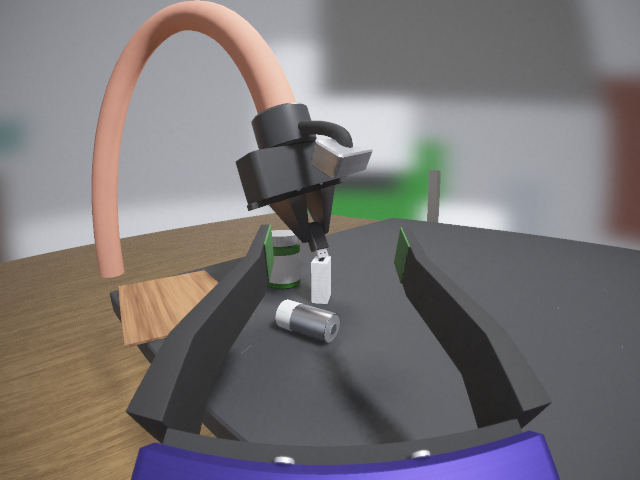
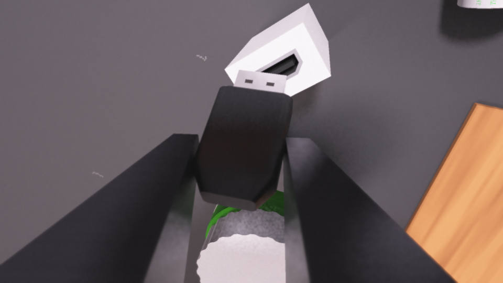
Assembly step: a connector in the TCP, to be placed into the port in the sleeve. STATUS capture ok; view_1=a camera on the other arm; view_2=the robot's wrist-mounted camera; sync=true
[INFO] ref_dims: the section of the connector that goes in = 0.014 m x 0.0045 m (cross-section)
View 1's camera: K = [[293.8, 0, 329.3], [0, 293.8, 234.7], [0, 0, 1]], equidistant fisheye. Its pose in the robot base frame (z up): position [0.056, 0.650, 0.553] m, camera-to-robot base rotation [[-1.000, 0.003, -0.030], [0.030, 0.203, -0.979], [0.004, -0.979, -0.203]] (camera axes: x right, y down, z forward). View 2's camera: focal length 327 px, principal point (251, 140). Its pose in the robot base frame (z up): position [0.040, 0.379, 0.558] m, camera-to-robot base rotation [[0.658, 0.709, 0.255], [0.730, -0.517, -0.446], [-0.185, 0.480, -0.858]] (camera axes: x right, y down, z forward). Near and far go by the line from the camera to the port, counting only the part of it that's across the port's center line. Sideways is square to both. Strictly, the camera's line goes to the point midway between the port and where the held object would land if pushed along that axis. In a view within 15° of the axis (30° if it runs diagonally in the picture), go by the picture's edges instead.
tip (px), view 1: (322, 257)
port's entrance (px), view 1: (321, 259)
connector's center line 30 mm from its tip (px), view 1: (314, 231)
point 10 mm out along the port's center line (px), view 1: (321, 250)
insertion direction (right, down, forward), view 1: [0.00, 0.98, 0.20]
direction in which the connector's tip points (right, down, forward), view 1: [0.32, 0.94, -0.16]
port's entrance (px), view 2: (276, 72)
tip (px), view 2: (262, 77)
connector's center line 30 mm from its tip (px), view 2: (238, 165)
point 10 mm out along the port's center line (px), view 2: (271, 83)
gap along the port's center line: 1.3 mm
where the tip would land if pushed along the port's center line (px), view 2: (263, 76)
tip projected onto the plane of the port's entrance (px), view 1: (322, 258)
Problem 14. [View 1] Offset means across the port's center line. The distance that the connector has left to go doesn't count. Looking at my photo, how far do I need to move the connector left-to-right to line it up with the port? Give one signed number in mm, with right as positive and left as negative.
-1.6 mm
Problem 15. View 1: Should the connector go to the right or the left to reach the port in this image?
The left
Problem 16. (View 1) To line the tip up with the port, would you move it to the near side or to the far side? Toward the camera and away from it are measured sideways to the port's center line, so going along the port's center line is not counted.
near side
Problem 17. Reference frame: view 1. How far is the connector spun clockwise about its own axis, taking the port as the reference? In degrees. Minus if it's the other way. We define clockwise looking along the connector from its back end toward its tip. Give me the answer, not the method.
35
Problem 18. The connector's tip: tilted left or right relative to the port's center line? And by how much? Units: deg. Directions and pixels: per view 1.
right, 18°
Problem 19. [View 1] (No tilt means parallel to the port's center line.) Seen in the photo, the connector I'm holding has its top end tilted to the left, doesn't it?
Yes
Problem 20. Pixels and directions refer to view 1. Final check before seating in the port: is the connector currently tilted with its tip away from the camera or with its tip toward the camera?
It is tilted with its tip 22° toward the camera.
